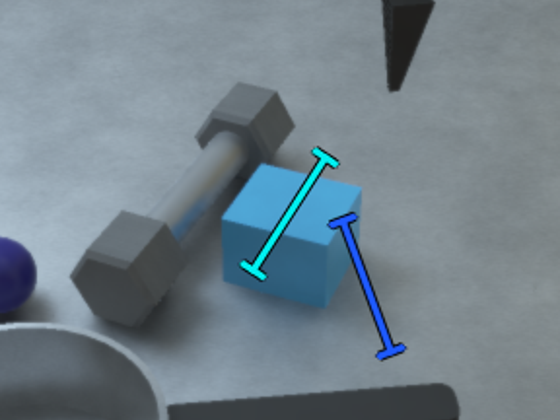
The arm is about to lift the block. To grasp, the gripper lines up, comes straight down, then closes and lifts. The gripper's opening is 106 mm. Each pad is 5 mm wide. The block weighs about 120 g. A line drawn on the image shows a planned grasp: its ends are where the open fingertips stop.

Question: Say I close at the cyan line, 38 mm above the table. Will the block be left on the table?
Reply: No.
